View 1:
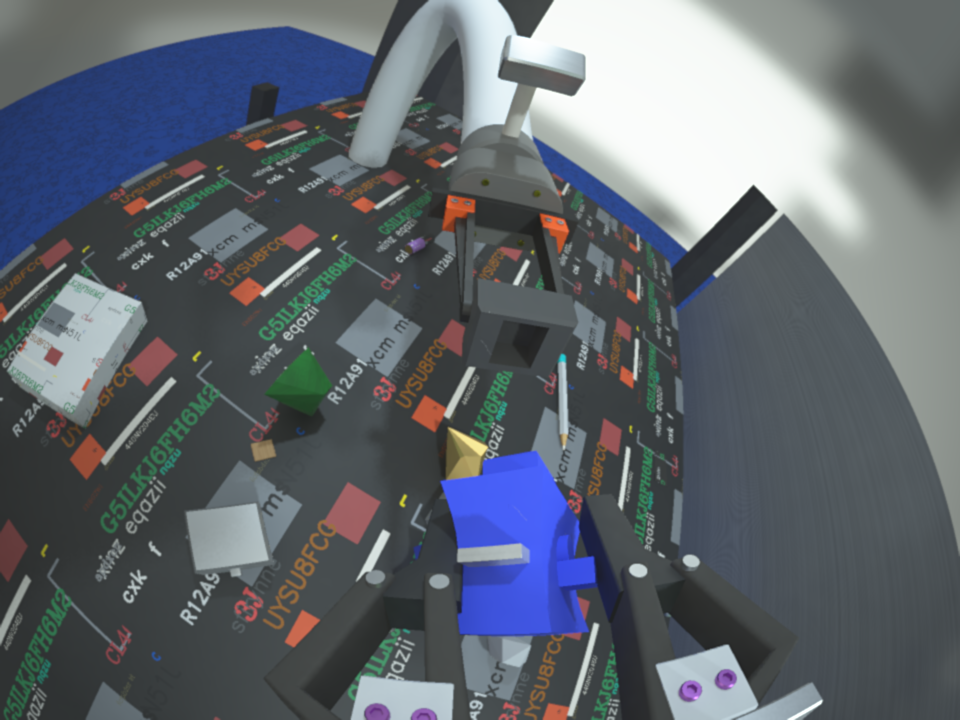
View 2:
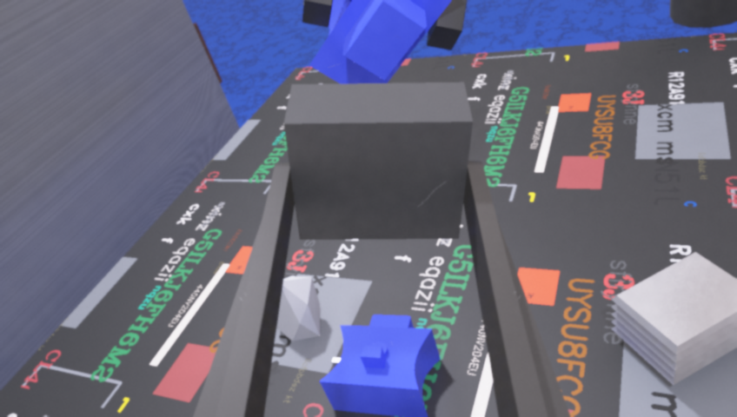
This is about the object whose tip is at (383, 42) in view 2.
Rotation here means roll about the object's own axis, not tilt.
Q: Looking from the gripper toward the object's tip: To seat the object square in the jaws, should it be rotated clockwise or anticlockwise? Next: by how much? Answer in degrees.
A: Clockwise, 23°
